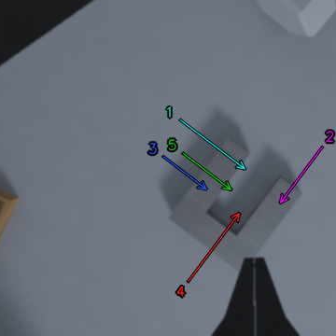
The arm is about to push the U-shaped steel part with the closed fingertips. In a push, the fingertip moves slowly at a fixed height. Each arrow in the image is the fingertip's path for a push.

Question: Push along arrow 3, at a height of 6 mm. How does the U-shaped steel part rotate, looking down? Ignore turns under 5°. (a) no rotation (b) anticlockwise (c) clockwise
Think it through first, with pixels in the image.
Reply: The push goes from (163, 156) to (206, 189).
In the image, it goes mostly right.
The center of mass is at (232, 208).
The push's line passes through the center of mass.
Pushing right, through the center of mass, slides it with almost no turn.
Answer: a
